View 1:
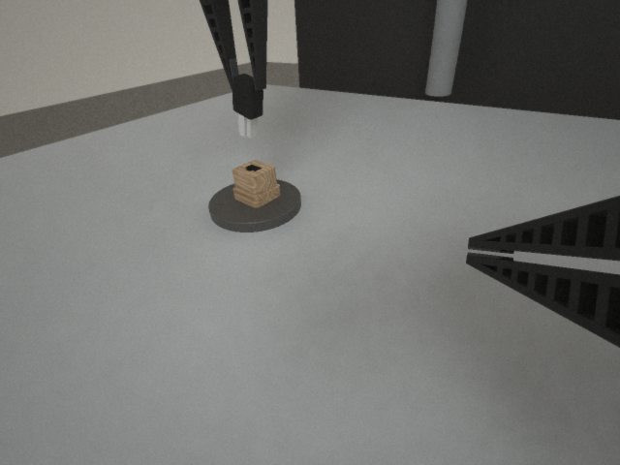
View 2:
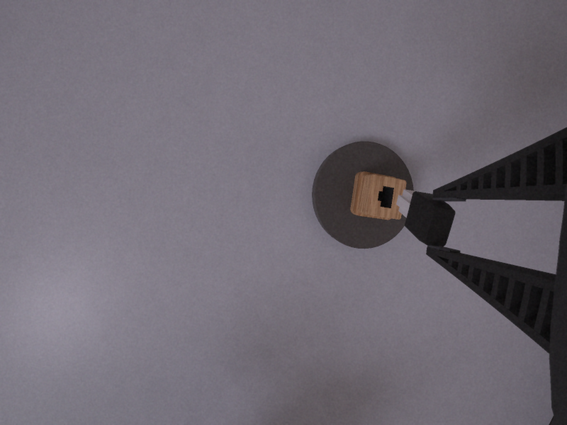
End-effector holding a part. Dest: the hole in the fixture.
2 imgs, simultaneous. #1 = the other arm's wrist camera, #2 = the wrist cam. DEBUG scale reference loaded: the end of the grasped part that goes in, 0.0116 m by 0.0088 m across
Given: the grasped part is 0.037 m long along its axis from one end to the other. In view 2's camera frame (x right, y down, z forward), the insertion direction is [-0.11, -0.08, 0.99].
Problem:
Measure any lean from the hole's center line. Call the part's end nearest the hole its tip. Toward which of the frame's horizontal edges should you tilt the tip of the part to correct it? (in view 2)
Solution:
Toward the bottom edge
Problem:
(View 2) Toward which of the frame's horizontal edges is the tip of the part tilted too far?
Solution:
Toward the top edge
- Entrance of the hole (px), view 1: (253, 167)
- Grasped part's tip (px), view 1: (247, 133)
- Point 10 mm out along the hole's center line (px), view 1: (251, 154)
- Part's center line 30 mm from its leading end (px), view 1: (247, 90)
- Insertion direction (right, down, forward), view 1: [0.05, 0.82, 0.58]
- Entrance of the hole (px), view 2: (387, 197)
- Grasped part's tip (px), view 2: (406, 200)
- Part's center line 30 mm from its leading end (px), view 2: (433, 221)
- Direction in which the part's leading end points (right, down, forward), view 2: [-0.05, -0.33, 0.94]
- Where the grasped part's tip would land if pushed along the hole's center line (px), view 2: (385, 198)
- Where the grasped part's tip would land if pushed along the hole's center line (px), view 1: (253, 168)
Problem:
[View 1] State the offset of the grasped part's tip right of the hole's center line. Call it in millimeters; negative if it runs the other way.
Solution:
-0.1
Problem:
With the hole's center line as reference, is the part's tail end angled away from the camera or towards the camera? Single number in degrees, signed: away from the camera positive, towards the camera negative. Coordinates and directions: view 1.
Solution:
-13
